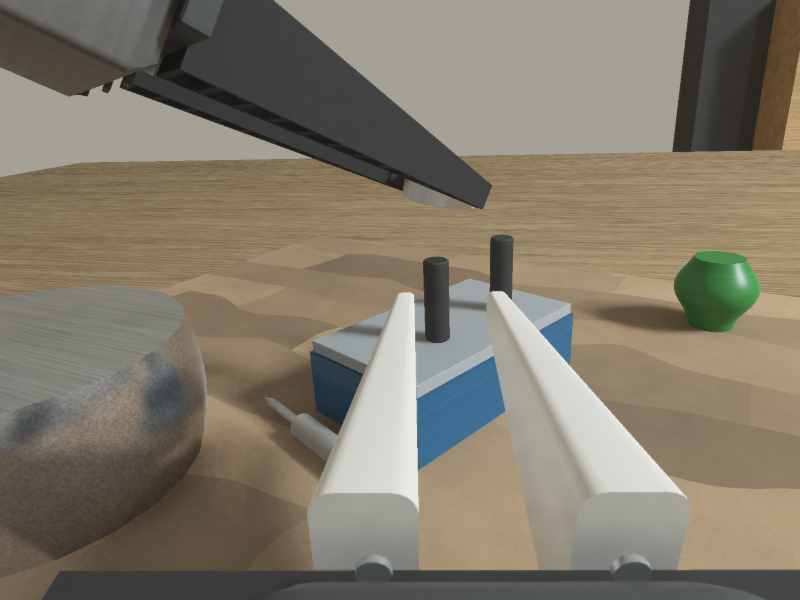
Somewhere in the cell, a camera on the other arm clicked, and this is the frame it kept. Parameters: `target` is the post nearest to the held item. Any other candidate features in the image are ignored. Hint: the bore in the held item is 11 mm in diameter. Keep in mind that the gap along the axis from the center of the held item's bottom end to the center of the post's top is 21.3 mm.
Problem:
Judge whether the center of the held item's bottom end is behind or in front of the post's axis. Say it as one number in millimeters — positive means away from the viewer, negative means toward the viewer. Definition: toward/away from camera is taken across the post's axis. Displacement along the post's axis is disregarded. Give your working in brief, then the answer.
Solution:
Leading end at x=440, y=200, post at x=435, y=259
Gap along the axis ≈ 21.3 mm
Pushed straight on, it lands at x=441, y=257
Its miss has a component of 2.4 px away from the viewer
Scale that way ≈ 0.76 px/mm
Offset = 2.4 / 0.76 = 3.2 mm
Answer: 3.2
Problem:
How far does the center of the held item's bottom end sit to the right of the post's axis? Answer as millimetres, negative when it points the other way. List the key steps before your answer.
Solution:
Leading end at x=440, y=200, post at x=435, y=259
Gap along the axis ≈ 21.3 mm
Pushed straight on, it lands at x=441, y=257
Its miss has a component of 6.1 px to the right
Scale that way ≈ 2.71 px/mm
Offset = 6.1 / 2.71 = 2.3 mm
Answer: 2.3
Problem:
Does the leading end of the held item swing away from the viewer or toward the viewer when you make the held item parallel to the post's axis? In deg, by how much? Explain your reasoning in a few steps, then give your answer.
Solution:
If it were straight, the held item would be seen about 79° from end-on
It's seen about 80° from end-on
Its back end leans 80 - 79 = 1° away from the viewer, so its leading end points toward the viewer
Answer: 1° away
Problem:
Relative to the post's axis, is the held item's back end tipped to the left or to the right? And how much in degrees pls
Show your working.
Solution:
Leading end at x=440, y=200
10 mm back along its center line: x=445, y=172
If it were straight, that would be at x=440, y=172
The difference has a component of 5.0 px to the right
At about 2.84 px/mm, that's 5.0 / 2.84 = 1.8 mm
Its back end leans asin(1.8 / 10) = 10° that way, so its leading end points to the left
Answer: 10° right
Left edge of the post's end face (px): x=424, y=260
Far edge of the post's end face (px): x=435, y=256
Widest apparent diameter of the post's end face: 23 px
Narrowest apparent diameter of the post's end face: 6 px
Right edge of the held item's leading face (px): x=478, y=205
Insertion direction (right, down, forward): [0.04, 0.94, 0.35]
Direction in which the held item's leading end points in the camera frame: [-0.14, 0.93, 0.34]
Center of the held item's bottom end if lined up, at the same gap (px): x=434, y=202
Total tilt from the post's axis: 10°
